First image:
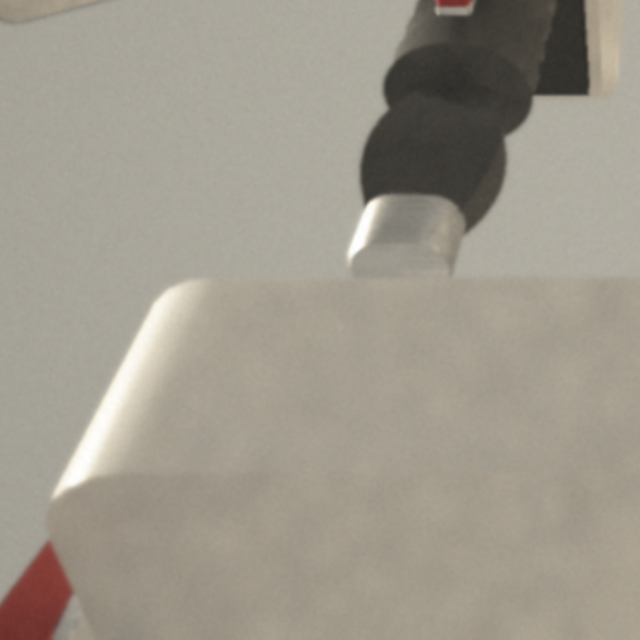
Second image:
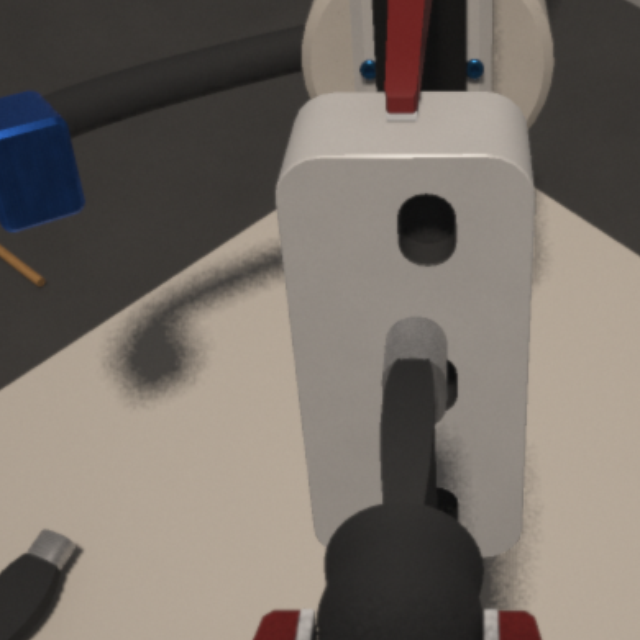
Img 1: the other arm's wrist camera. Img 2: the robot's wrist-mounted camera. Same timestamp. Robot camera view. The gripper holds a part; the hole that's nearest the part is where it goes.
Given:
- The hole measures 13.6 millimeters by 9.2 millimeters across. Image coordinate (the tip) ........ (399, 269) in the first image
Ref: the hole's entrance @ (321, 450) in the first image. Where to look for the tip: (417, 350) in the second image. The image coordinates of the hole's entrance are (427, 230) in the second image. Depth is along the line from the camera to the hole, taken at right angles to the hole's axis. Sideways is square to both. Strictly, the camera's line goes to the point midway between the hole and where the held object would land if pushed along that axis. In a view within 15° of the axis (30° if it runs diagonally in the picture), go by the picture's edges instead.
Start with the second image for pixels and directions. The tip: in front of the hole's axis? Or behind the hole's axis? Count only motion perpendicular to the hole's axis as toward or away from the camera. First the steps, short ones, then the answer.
The second image: tip at (417, 350), hole at (427, 230)
The first image: tip at (399, 269), hole at (321, 450)
Let g be the gap along the axis, d the offset away from the second image's camera, and s the offset to the right in the second image
s ≈ -0.6 mm
In the second image it looks 17.6 mm out along the axis: 0.52 g + 0.85 d = 17.6
In the first image it looks 23.6 mm out along the axis: 0.77 g + 0.27 d - 0.58 s = 23.6
Solving: g = 29.2 mm, d = 2.8 mm
Answer: behind

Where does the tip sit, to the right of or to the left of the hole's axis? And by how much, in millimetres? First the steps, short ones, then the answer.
Tip at (417, 350), hole at (427, 230)
Gap along the axis ≈ 29.1 mm
Pushed straight in, it lands at (422, 245)
Its miss has a component of 3.7 px to the left
Scale that way ≈ 5.99 px/mm
Offset = 3.7 / 5.99 = 0.6 mm
Answer: 0.6 mm left

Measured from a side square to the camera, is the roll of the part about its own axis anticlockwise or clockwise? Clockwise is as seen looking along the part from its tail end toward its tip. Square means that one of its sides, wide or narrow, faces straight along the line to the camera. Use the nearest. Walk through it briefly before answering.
Across its tip, its midline runs from (388, 350) to (445, 350)
Square to the camera, that would run from (388, 349) to (445, 352)
So it's rolled about 4° anticlockwise
Answer: anticlockwise

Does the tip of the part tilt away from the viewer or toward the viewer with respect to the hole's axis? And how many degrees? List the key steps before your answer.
If it were straight, the part would be seen about 38° from end-on
It's seen about 39° from end-on
Its tail end leans 39 - 38 = 1° away from the viewer, so its tip points toward the viewer
Answer: 1 degree toward
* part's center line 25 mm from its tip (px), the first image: (437, 155)
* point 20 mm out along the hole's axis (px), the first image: (362, 323)
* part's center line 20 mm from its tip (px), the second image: (411, 446)
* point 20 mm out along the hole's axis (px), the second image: (423, 299)
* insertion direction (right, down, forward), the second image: [0.02, -0.58, 0.82]
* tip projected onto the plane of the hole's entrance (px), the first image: (346, 445)
